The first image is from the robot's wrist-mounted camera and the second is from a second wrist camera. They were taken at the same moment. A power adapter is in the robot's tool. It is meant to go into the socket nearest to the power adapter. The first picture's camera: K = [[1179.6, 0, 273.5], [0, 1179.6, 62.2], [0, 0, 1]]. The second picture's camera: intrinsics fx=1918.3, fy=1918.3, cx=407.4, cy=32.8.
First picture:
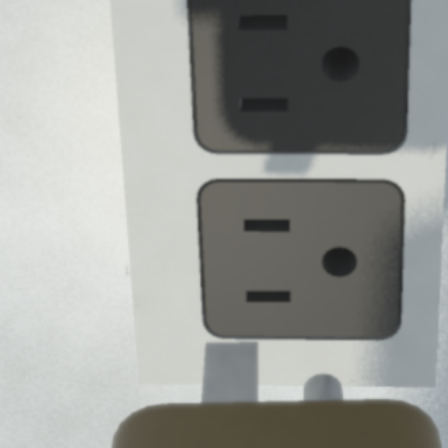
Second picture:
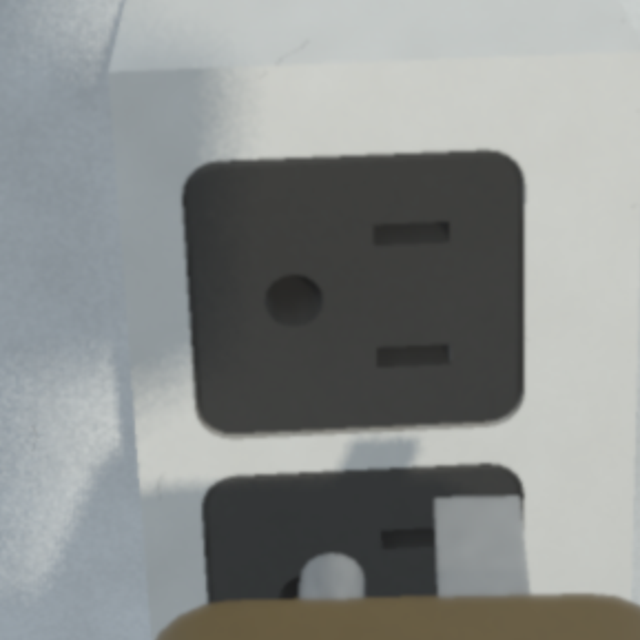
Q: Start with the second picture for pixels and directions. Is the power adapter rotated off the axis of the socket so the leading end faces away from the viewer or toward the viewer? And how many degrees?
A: toward, 1°
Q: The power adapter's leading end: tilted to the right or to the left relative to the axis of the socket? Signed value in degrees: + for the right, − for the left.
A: 3
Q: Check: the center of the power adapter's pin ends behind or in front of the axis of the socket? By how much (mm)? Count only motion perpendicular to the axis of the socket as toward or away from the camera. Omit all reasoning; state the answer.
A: behind, 4.9 mm
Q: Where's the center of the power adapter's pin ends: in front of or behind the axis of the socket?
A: behind
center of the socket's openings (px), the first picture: [301, 261]
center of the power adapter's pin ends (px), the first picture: [275, 388]
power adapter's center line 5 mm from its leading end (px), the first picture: [275, 414]
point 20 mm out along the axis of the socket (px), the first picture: [298, 341]
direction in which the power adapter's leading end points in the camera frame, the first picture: [-0.01, -0.37, 0.93]
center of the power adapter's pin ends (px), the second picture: [409, 574]
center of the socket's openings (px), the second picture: [357, 298]
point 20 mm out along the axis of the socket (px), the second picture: [366, 410]
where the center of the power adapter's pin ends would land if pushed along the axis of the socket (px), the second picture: [385, 342]
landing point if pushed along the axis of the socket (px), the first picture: [284, 234]
